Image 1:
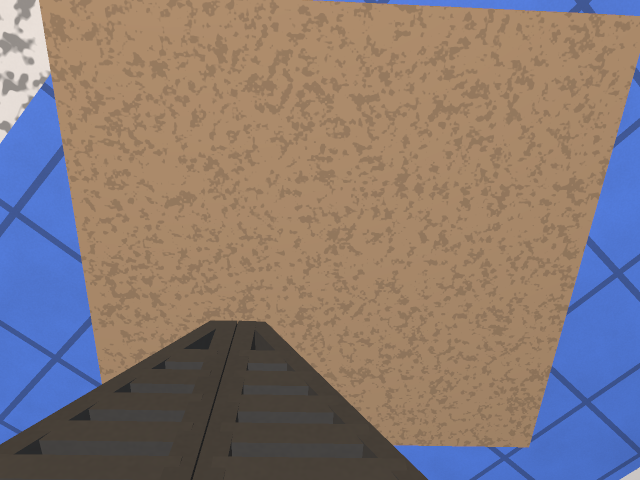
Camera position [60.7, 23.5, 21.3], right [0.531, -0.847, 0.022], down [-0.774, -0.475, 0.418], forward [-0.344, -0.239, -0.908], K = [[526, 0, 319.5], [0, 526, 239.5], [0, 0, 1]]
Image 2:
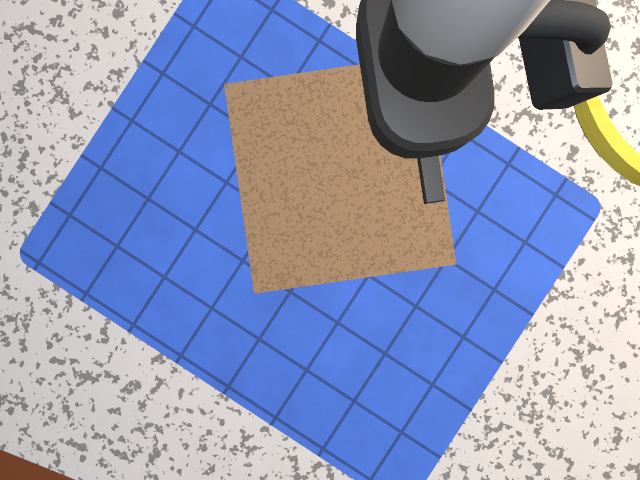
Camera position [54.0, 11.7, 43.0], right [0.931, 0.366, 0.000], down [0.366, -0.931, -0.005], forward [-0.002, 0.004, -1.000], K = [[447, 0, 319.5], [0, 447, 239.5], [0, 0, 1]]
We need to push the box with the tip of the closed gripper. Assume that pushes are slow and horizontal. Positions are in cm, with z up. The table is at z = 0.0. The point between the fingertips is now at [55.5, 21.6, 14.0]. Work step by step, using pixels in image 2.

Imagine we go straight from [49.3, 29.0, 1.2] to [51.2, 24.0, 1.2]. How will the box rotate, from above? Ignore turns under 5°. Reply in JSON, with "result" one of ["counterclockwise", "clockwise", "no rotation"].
Center of mass: [339, 177]
Path: [340, 51] to [339, 108]
The line of the push goes through the center of mass.
That leaves almost no lever to turn it.
Answer: {"result": "no rotation"}
